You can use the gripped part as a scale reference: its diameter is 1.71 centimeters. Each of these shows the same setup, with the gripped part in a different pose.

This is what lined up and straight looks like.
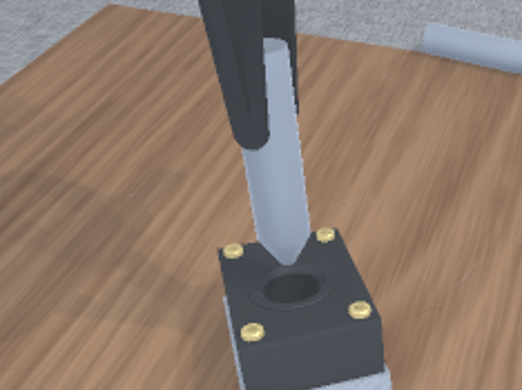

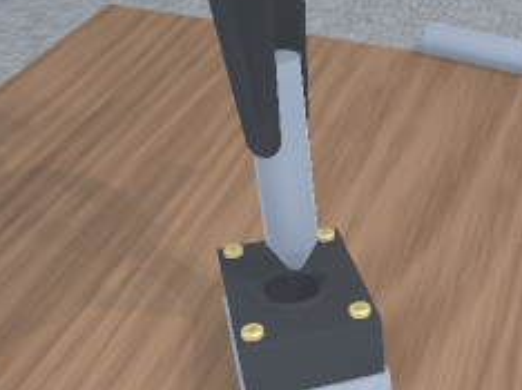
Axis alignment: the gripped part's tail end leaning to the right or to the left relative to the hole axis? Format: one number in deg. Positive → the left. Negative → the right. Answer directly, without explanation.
-1
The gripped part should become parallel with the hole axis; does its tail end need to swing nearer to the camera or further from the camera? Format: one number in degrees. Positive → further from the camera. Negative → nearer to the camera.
-1
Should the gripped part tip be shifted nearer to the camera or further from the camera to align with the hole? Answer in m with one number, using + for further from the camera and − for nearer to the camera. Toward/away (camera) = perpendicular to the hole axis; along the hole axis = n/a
-0.0046

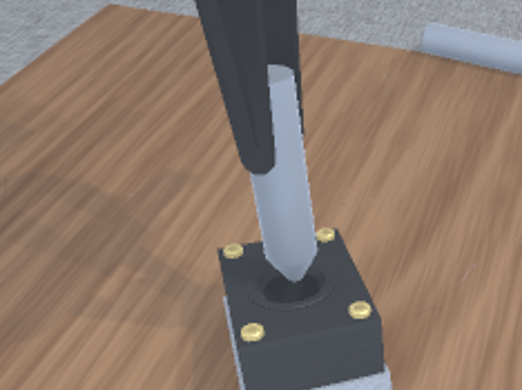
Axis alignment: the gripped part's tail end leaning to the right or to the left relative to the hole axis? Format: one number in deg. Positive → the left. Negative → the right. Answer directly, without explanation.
1
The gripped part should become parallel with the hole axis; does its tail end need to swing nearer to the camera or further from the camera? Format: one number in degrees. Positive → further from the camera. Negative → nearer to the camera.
1
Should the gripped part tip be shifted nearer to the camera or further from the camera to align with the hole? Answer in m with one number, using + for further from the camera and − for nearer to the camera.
-0.0028

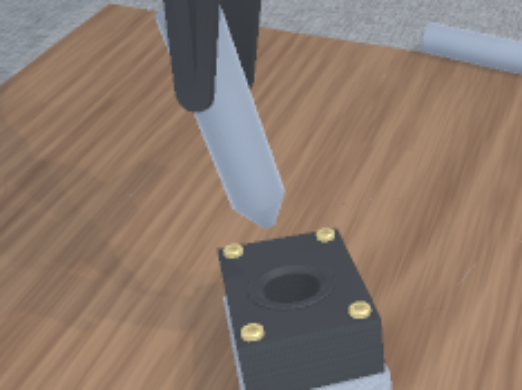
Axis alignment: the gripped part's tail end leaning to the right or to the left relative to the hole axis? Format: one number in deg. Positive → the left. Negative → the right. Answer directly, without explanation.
10
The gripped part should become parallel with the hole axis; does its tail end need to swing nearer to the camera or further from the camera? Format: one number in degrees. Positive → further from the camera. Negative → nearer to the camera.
4
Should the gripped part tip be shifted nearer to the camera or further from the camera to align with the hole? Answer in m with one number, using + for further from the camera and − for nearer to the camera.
-0.0043
